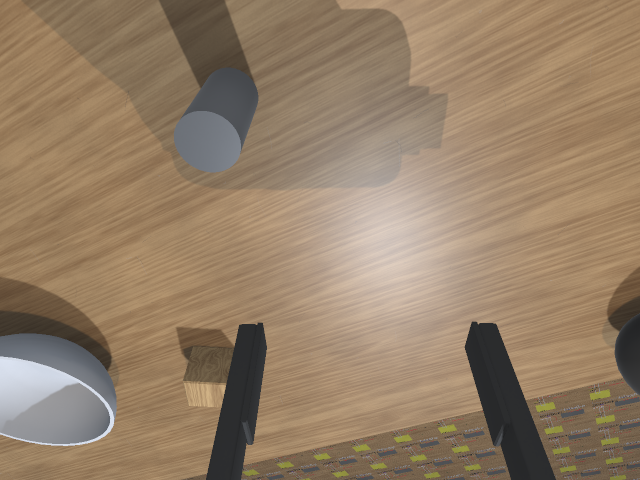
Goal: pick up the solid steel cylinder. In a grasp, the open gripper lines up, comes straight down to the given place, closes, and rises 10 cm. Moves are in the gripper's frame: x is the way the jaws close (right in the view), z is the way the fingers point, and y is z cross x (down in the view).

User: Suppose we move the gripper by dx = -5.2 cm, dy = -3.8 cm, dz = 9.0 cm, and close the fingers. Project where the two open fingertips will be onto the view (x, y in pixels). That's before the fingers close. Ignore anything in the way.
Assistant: (166, 124) and (317, 121)

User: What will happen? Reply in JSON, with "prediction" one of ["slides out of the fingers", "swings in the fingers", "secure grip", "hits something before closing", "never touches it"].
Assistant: {"prediction": "secure grip"}
